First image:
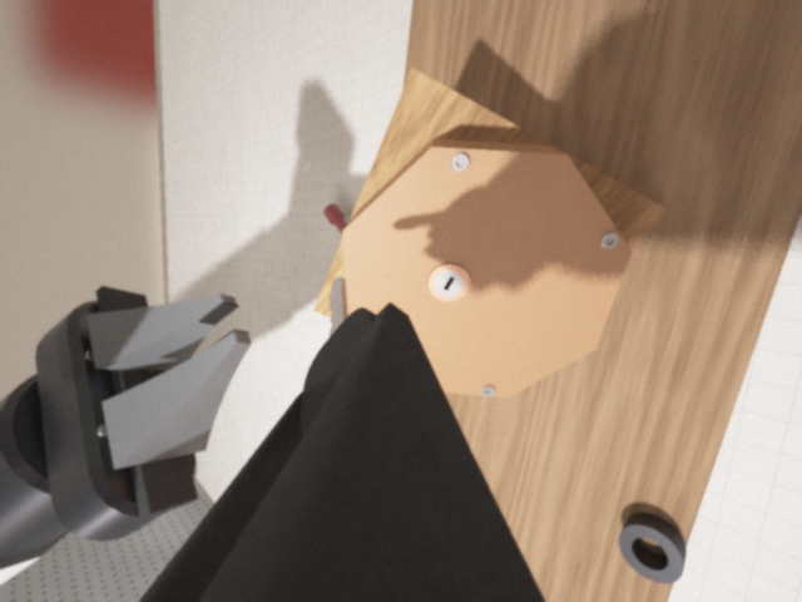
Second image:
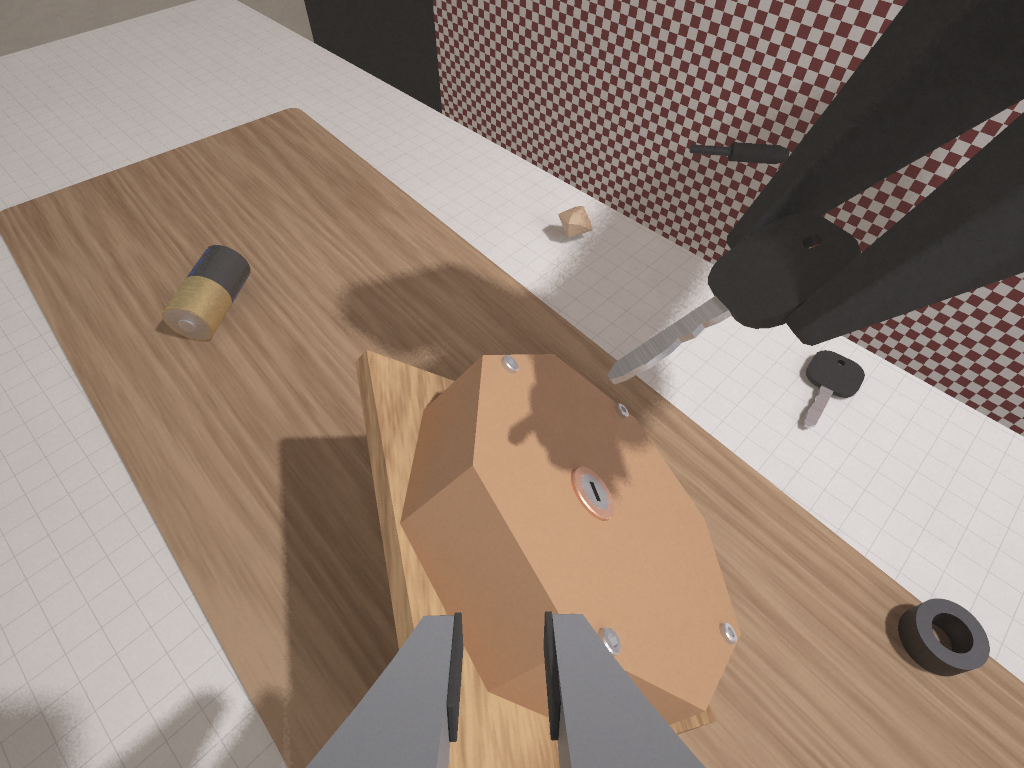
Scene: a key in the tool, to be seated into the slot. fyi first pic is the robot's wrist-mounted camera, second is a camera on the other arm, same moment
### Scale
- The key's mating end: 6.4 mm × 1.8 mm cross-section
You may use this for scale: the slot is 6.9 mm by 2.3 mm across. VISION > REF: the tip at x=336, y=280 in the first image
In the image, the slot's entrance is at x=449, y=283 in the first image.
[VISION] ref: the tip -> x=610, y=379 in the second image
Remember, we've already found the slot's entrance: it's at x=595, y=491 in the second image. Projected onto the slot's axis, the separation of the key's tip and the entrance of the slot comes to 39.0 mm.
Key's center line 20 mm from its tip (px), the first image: x=338, y=314
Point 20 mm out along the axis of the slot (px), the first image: x=450, y=306
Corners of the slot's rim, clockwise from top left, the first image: x=450, y=276, x=455, y=278, x=447, y=291, x=442, y=288
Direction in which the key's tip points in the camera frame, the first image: [-0.16, -0.51, 0.84]
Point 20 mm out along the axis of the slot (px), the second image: x=645, y=457
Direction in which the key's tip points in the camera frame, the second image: [-0.80, 0.55, 0.24]
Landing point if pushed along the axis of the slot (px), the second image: x=497, y=467
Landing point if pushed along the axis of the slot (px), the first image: x=359, y=240
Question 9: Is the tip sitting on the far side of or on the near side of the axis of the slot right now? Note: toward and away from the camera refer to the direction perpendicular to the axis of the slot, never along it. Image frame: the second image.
Near side
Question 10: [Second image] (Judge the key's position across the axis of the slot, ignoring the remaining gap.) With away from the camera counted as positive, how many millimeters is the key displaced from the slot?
-37 mm
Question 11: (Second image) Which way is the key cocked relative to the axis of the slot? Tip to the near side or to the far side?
Near side
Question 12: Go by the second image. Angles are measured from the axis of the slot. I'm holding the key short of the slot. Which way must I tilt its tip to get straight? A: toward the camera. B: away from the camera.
B
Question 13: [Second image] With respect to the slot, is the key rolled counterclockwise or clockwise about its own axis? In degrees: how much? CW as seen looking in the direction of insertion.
15.3° clockwise
